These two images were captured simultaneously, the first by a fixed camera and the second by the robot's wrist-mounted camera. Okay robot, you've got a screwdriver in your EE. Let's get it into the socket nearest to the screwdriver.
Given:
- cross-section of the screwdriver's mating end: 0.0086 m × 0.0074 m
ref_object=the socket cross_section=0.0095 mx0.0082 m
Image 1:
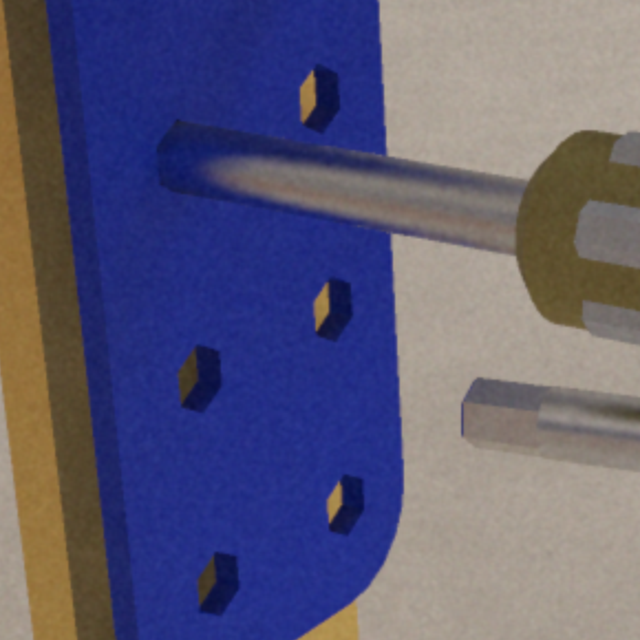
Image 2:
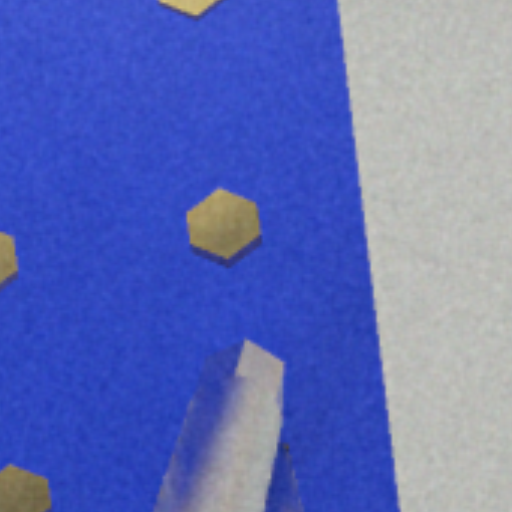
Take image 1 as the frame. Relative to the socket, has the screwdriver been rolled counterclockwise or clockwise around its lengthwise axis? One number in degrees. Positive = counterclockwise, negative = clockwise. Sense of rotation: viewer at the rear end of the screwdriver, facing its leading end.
-9
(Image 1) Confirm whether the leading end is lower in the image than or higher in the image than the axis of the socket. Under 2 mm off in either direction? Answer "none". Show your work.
Leading end at (472, 412), socket at (200, 378)
Gap along the axis ≈ 41.0 mm
Pushed straight in, it lands at (201, 350)
Its miss has a component of 27.8 px up in the image
Scale that way ≈ 7.96 px/mm
Offset = 27.8 / 7.96 = 3.5 mm
Answer: Higher
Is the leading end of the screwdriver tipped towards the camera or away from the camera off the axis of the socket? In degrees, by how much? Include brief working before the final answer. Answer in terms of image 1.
If it were straight, the screwdriver would be seen about 58° from end-on
It's seen about 67° from end-on
Its rear end leans 67 - 58 = 9° away from the camera, so its leading end points towards the camera
Answer: Towards, 9°
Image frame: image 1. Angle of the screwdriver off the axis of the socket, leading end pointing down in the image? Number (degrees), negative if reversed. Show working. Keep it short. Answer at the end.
Leading end at (472, 412)
10 mm back along its center line: (550, 422)
If it were straight, that would be at (544, 428)
The difference has a component of 7.2 px up in the image
At about 8.64 px/mm, that's 7.2 / 8.64 = 0.8 mm
Its rear end leans asin(0.8 / 10) = 5° that way, so its leading end points down in the image
Answer: 5
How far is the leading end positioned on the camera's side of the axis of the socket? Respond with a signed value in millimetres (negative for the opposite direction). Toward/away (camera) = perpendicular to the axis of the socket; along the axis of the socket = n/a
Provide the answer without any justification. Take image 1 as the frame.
1.0
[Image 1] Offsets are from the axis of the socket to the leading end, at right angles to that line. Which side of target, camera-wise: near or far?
Near.
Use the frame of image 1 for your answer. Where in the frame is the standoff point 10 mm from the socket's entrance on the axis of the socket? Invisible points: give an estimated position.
(262, 393)
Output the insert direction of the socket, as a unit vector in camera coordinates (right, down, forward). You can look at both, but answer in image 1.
[-0.84, -0.21, 0.50]
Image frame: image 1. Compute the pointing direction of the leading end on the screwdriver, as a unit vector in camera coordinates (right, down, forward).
[-0.92, -0.14, 0.38]
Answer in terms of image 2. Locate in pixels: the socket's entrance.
(224, 228)
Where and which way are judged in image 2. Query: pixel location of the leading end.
(244, 379)
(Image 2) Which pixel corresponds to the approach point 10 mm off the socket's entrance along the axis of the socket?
(229, 252)
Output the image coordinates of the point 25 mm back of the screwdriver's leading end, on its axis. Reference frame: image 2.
(215, 489)
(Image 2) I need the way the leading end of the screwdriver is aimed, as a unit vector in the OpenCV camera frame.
[0.11, -0.15, 0.98]
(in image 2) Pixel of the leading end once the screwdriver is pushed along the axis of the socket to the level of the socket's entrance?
(222, 259)
